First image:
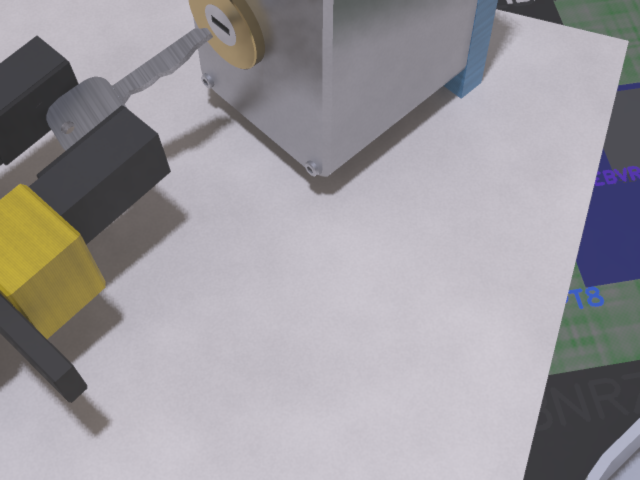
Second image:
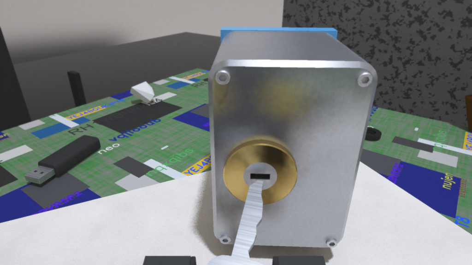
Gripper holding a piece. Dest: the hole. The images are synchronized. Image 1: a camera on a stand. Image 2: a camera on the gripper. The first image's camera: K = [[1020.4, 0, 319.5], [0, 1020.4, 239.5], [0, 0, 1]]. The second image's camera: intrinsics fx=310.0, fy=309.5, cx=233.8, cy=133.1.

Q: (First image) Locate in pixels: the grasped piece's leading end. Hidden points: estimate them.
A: [210, 32]
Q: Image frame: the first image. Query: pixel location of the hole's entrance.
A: [220, 25]
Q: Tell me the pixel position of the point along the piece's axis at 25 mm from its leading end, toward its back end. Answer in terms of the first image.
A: [136, 84]
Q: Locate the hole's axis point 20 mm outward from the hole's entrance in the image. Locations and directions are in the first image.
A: [164, 62]
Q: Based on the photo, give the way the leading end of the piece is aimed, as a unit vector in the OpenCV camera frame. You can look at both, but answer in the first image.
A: [0.81, -0.58, 0.04]
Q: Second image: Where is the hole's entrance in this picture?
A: [260, 176]
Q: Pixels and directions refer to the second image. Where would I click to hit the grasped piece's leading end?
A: [260, 182]
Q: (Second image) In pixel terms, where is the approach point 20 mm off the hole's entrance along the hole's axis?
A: [262, 211]
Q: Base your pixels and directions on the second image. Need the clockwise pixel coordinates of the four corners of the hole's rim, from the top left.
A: [250, 173], [270, 173], [269, 179], [250, 179]
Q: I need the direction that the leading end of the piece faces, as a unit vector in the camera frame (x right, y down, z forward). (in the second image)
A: [0.24, -0.68, 0.70]
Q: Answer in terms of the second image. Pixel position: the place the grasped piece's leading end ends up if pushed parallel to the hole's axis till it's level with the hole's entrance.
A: [260, 176]
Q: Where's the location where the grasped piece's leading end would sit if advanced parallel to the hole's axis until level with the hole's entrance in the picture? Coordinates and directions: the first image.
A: [220, 25]
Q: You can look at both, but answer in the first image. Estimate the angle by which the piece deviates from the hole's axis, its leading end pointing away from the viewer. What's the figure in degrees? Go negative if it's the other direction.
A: -20
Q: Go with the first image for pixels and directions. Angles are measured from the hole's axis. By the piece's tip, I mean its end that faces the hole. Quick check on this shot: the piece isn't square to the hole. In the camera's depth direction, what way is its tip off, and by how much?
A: Toward the camera, 20°
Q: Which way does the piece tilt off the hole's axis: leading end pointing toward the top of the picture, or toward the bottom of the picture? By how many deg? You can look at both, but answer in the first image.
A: 1° up
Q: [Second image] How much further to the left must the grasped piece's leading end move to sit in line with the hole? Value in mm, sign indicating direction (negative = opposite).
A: 0
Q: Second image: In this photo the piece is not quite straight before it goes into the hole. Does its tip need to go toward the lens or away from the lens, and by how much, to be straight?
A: Away from the lens, 16°
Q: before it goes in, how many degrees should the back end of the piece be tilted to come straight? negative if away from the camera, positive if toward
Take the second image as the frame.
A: +16°
